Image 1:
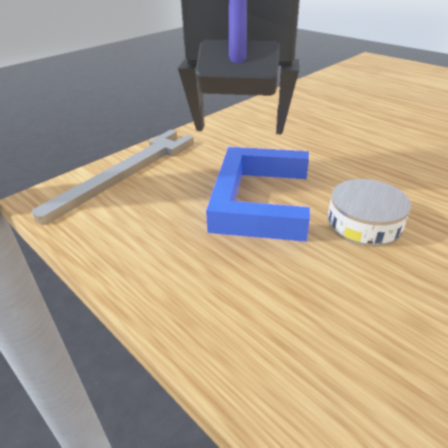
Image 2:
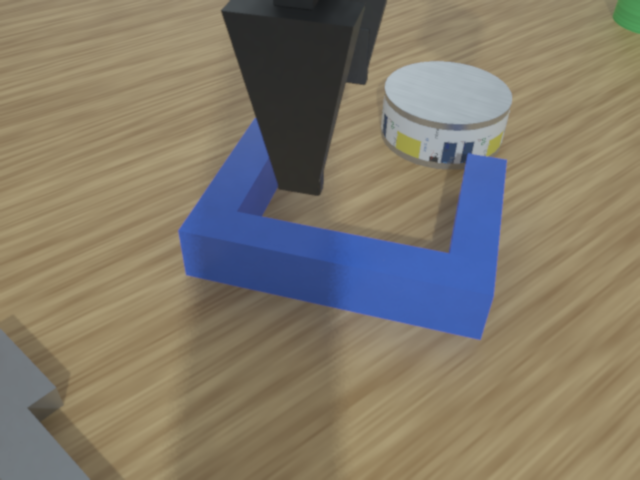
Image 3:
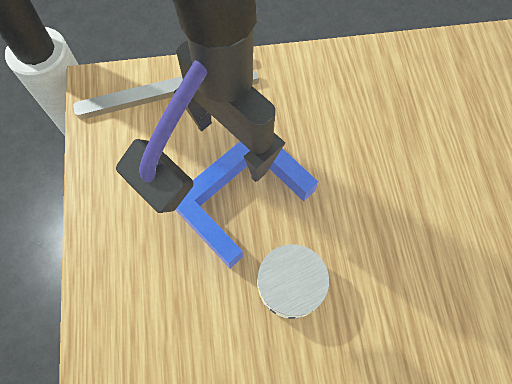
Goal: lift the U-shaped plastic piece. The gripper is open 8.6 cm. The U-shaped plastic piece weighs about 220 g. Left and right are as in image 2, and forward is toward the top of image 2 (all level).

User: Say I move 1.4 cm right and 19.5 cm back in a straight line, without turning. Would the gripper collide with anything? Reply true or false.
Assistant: false
